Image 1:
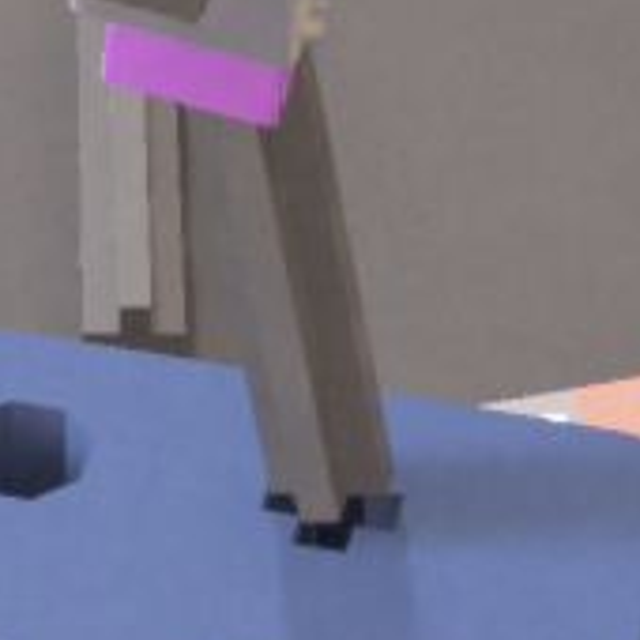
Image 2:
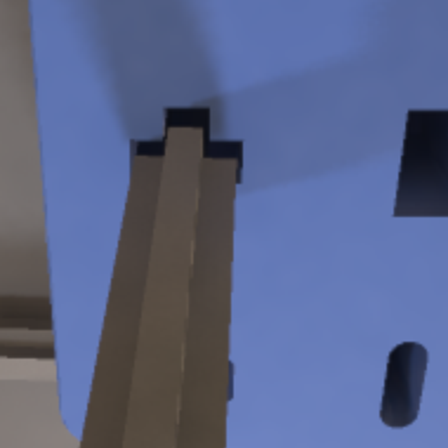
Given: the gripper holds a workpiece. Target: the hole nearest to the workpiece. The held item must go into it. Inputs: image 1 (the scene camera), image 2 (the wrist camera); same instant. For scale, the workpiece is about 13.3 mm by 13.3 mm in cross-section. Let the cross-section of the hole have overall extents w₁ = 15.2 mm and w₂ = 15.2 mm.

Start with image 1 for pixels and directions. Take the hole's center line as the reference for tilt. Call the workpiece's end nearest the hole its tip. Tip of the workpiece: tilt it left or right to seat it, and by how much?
Left by 11°
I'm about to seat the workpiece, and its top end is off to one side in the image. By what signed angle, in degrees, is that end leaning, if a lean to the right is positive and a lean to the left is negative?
-11°
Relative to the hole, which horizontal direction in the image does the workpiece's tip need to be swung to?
Left
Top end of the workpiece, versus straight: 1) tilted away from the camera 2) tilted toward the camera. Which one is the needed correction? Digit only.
2
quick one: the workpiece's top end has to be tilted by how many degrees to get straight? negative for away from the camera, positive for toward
+4°
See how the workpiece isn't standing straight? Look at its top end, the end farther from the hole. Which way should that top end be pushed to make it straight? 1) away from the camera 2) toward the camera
2
